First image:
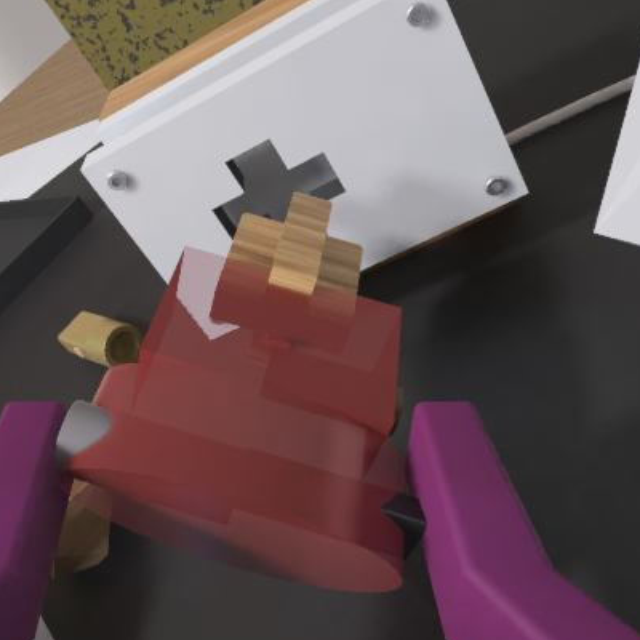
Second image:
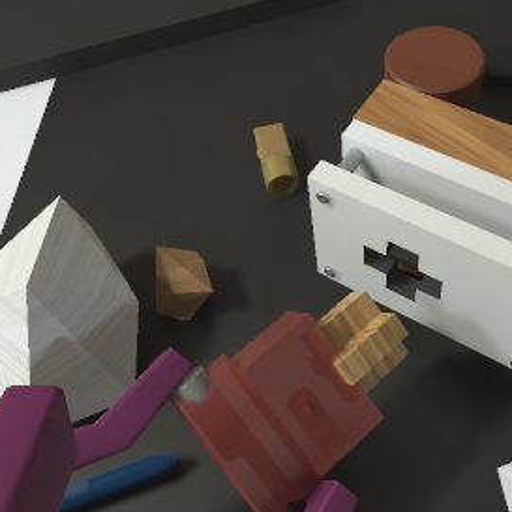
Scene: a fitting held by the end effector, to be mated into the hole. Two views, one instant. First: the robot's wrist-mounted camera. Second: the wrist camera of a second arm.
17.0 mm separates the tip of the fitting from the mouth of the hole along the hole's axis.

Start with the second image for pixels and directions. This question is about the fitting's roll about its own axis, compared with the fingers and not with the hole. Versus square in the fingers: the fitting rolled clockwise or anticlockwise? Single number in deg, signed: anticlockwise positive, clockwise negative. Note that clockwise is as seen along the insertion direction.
-11

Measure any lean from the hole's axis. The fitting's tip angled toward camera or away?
toward

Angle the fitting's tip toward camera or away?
away

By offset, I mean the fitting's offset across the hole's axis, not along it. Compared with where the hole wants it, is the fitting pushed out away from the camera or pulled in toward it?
Pushed out

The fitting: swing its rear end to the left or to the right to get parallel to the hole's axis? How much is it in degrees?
Right, 14°

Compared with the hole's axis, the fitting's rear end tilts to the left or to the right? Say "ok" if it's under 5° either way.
Left
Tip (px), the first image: [298, 242]
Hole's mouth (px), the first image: [278, 200]
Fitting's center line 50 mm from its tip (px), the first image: [244, 461]
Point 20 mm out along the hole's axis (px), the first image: [283, 251]
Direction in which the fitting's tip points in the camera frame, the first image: [0.21, -0.61, 0.77]
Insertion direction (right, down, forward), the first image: [0.00, -0.52, 0.86]
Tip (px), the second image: [381, 321]
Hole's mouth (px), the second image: [401, 272]
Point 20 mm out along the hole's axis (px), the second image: [368, 322]
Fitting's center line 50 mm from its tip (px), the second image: [252, 437]
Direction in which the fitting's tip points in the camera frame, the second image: [0.73, -0.58, 0.36]
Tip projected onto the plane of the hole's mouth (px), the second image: [409, 279]
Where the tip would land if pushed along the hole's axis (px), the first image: [293, 200]
